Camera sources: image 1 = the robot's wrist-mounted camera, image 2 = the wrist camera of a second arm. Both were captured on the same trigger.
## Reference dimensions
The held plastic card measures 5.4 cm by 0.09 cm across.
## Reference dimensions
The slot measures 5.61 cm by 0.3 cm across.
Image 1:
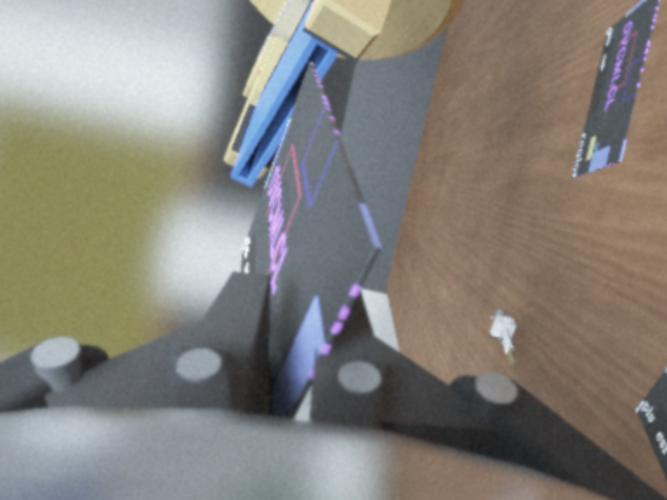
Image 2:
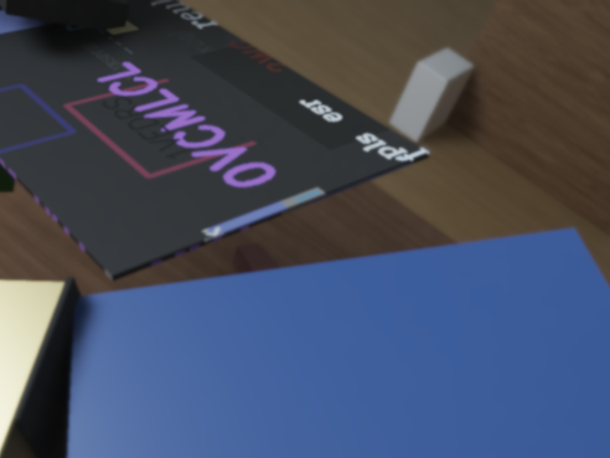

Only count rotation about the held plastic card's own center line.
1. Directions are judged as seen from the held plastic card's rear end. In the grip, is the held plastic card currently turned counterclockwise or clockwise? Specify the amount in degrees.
clockwise, 17°
